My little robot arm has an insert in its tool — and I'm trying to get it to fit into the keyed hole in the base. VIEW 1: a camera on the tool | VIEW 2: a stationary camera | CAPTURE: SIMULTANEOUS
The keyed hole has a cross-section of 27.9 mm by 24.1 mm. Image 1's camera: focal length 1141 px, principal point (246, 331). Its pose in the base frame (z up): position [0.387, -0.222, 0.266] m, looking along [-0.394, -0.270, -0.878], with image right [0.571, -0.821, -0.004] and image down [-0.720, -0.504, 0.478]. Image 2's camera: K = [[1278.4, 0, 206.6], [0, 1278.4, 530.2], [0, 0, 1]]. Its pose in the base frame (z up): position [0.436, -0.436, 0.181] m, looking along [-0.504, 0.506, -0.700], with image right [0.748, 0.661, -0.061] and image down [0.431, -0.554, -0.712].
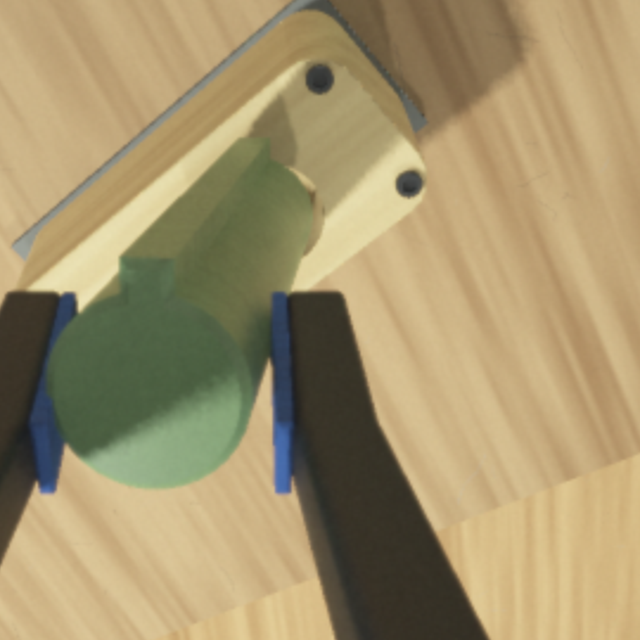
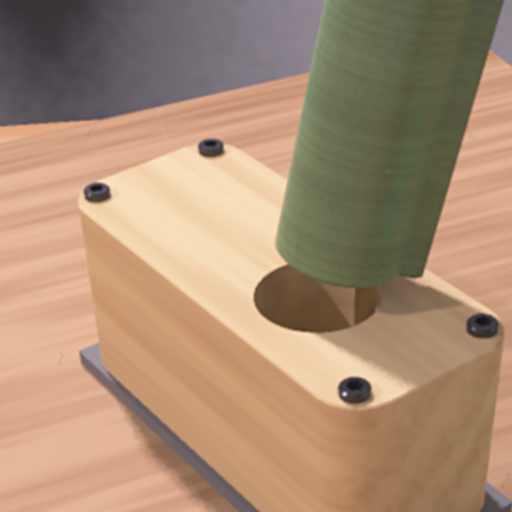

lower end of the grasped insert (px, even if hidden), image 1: (254, 214)
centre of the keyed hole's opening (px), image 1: (267, 217)
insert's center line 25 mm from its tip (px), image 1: (239, 239)
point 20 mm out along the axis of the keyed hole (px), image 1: (268, 258)
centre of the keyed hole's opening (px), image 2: (317, 294)
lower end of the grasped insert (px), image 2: (336, 258)
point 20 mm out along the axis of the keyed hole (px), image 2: (317, 198)
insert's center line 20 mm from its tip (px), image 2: (362, 155)
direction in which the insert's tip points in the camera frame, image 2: [-0.16, 0.76, 0.63]
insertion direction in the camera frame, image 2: [0.06, 0.71, 0.70]
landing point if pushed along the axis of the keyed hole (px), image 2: (336, 286)
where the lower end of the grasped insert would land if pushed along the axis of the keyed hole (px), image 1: (254, 202)

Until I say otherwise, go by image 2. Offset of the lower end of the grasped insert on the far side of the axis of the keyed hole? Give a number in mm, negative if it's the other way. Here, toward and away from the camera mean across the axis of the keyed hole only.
2.6

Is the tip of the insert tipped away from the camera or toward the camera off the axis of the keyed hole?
toward

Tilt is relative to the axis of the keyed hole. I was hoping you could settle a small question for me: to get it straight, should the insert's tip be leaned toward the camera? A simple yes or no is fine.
No

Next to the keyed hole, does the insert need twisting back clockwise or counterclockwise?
counterclockwise

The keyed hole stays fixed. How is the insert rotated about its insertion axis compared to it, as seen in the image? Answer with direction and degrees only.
clockwise 41.0 degrees

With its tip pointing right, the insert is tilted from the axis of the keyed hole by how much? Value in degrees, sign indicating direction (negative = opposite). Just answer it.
-12.1

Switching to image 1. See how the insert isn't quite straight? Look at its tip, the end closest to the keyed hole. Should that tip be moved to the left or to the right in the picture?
Left

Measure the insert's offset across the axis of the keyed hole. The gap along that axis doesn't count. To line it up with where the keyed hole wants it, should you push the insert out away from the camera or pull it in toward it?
Push out

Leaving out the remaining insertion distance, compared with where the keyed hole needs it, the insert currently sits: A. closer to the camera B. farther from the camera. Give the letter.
A
